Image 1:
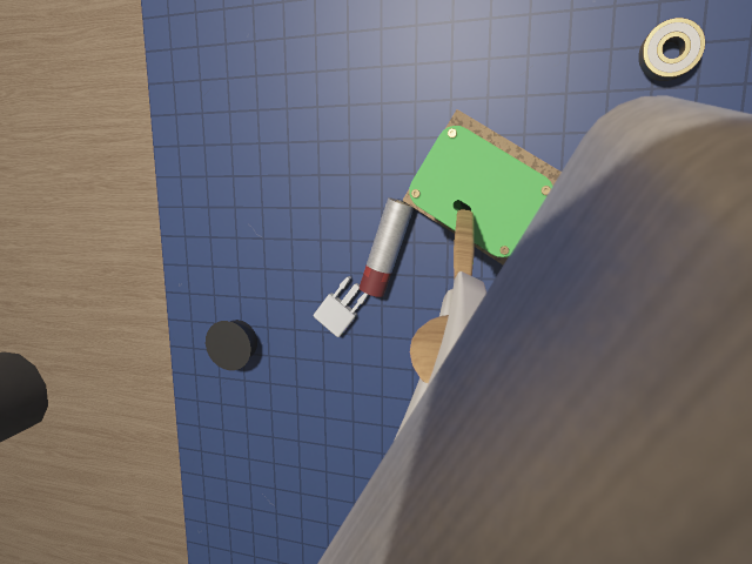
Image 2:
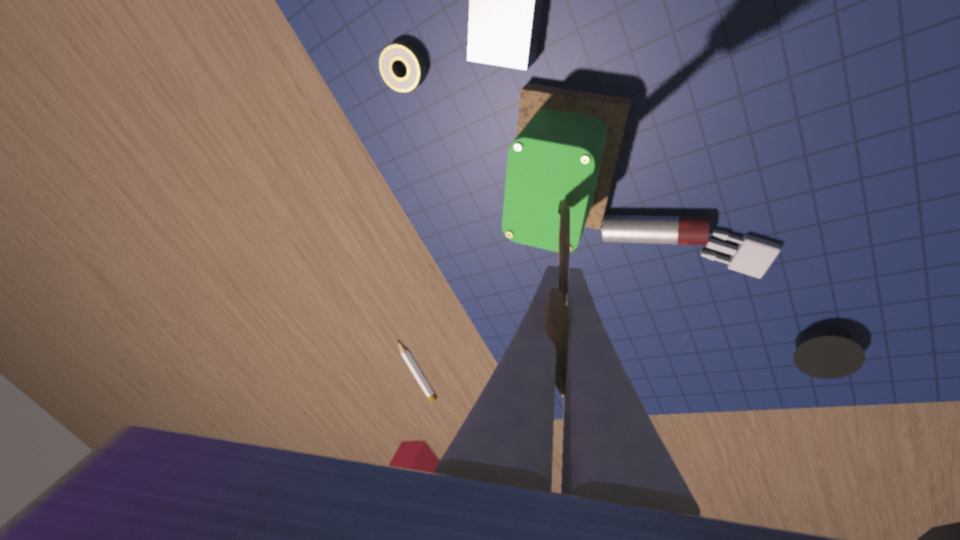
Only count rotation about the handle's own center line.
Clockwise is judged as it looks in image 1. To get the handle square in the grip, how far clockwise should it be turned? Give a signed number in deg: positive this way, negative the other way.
18.5
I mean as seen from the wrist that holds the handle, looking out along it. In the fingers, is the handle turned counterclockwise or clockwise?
counterclockwise
